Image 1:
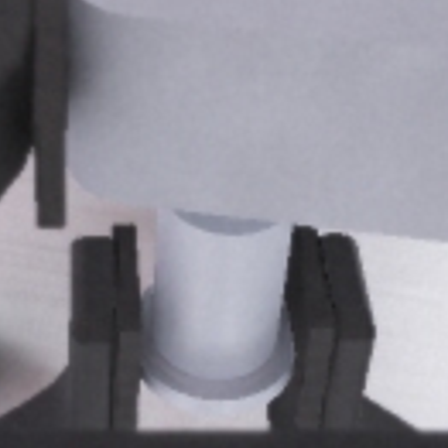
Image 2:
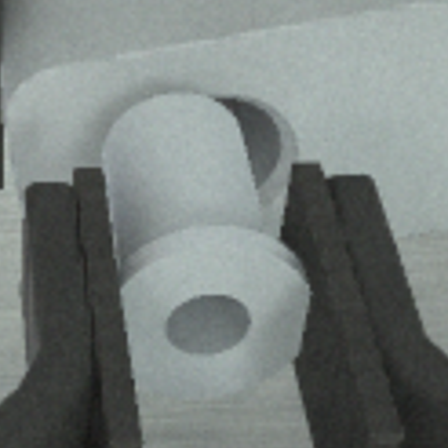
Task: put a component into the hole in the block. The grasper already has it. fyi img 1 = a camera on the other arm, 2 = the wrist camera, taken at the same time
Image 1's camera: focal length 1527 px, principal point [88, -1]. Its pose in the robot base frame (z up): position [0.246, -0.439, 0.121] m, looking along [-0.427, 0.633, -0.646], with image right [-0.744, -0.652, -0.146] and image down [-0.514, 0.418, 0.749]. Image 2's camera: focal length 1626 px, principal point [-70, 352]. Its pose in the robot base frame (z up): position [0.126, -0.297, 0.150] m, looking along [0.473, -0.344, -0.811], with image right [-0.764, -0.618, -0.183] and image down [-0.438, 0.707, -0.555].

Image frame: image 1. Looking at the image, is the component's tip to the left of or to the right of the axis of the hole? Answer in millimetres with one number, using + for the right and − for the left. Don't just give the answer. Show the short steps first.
Tip at [228, 184], hole at [279, 116]
Gap along the axis ≈ 3.5 mm
Pushed straight in, it lands at [231, 152]
Its miss has a component of 43.7 px to the left
Scale that way ≈ 12.8 px/mm
Offset = 43.7 / 12.8 = 3.4 mm
Answer: -3.4
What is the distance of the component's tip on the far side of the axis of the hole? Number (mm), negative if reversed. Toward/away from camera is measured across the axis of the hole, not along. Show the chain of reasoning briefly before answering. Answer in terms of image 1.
Image 1: tip at [228, 184], hole at [279, 116]
Image 2: tip at [172, 150], hole at [214, 162]
Let g be the gap along the axis, d the offset away from image 1's camera, and s the offset to the right in image 1
s ≈ -3.4 mm
In image 1 it looks 5.9 mm out along the axis: 0.74 g - 0.67 d - 0.01 s = 5.9
In image 2 it looks -1.7 mm out along the axis: 0.63 g + 0.77 d + 0.07 s = -1.7
Solving: g = 3.6 mm, d = -4.8 mm
Answer: -4.8
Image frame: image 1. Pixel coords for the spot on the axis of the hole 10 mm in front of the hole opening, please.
[268, 204]
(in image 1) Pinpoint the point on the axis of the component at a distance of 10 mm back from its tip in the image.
[219, 269]
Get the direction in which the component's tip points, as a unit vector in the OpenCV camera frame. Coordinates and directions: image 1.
[0.01, -0.78, -0.62]
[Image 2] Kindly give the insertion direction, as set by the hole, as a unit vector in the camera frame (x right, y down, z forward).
[-0.02, -0.70, 0.71]
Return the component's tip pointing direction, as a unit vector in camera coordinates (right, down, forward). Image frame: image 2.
[-0.02, -0.70, 0.71]
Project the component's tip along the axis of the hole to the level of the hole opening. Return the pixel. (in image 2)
[166, 123]
